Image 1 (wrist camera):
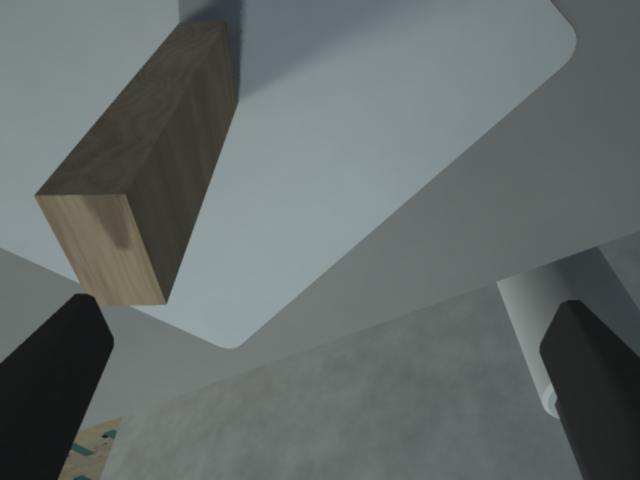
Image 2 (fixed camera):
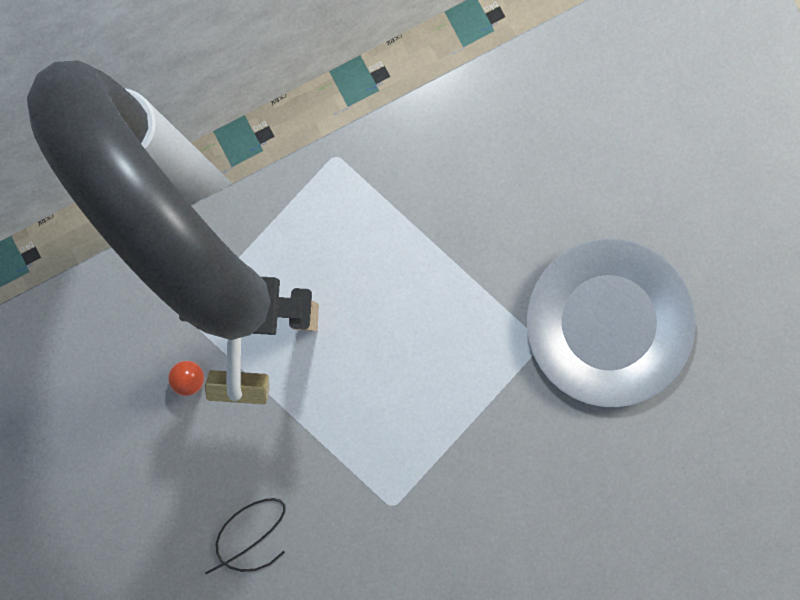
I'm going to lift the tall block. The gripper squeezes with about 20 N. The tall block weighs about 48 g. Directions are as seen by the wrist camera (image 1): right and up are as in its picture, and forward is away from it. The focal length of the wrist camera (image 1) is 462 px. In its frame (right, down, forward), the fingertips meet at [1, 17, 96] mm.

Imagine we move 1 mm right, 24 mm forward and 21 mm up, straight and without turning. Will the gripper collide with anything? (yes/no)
yes

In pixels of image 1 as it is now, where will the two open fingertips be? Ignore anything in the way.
[149, 224] and [506, 228]

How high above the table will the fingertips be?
105 mm

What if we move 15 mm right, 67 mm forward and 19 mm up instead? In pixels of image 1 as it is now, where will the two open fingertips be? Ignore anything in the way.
[235, 232] and [498, 235]
